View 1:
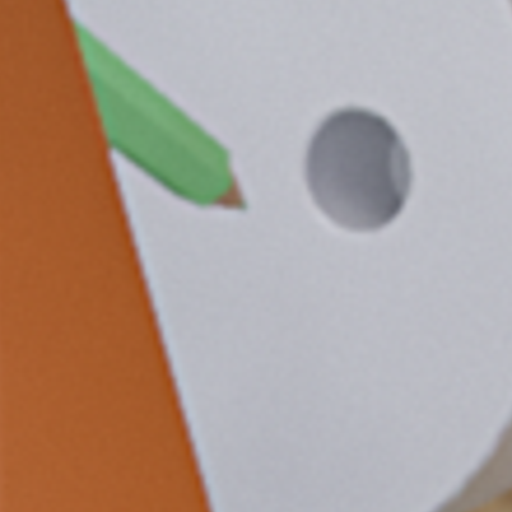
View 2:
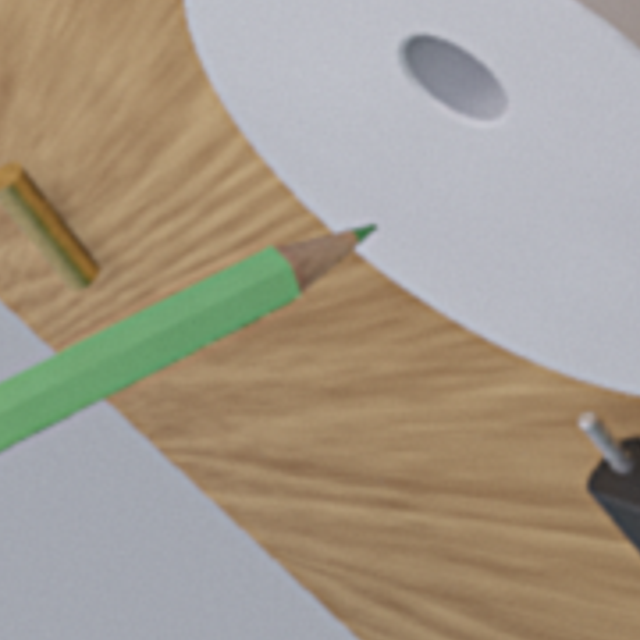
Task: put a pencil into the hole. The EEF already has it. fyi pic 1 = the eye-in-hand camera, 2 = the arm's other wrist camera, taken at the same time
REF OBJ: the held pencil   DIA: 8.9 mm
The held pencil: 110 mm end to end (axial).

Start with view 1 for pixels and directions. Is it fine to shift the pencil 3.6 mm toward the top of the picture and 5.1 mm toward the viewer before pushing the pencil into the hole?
No. Tilt the pencil's back end 17° toward the bottom of the picture and 11° away from the viewer, pivoting on its leading end. Then make that move, and guide it straight in.
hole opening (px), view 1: (354, 171)
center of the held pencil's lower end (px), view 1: (245, 207)
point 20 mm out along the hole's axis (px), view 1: (284, 175)
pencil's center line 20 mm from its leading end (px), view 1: (187, 161)
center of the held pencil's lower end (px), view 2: (375, 226)
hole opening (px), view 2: (452, 81)
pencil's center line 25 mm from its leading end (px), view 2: (219, 305)
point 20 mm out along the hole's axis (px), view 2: (362, 182)
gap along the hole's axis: 22.3 mm
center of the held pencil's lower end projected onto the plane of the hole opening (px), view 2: (474, 113)
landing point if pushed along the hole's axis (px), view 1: (325, 200)
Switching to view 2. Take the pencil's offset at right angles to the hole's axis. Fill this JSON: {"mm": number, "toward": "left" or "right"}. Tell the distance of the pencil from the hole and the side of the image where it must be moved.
{"mm": 5.2, "toward": "left"}
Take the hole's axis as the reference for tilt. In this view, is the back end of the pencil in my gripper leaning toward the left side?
Yes
